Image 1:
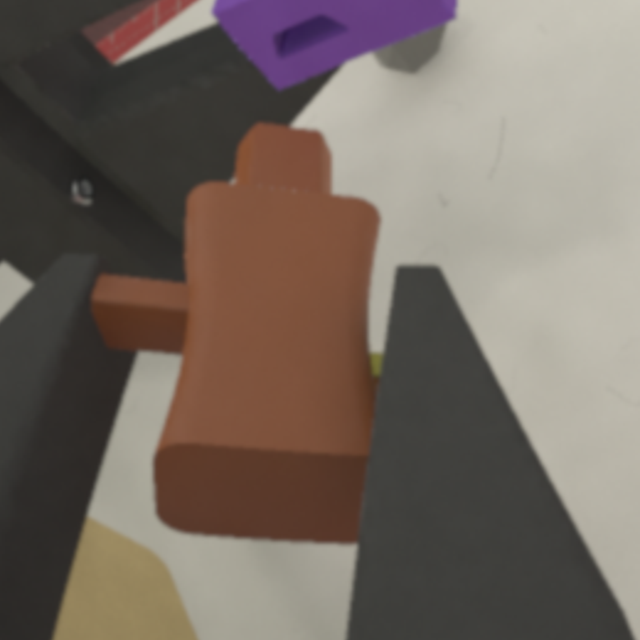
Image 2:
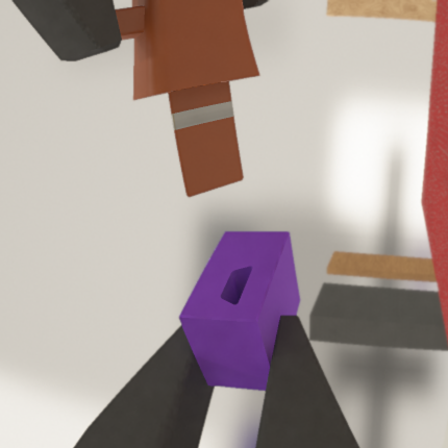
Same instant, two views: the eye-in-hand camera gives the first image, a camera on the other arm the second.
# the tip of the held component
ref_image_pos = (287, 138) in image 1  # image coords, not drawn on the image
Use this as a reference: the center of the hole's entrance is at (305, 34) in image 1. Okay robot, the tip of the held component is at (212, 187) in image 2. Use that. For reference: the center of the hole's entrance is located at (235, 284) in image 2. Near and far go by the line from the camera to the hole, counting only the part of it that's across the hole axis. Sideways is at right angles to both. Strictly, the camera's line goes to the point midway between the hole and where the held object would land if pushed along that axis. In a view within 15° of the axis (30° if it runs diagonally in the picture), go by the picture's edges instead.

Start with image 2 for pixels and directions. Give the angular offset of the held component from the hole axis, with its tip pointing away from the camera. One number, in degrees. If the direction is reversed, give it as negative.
-12

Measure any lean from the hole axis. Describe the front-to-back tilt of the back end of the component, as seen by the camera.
Leaning away from the camera

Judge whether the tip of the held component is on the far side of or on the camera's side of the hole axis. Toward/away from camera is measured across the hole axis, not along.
Far side

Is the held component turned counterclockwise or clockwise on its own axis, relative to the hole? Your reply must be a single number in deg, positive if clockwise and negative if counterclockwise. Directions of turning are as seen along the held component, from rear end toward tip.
41

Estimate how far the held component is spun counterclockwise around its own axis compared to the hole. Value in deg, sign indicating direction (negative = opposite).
-41
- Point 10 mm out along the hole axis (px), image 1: (292, 90)
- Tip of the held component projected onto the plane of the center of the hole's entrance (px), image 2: (234, 278)
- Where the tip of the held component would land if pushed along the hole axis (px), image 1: (312, 25)
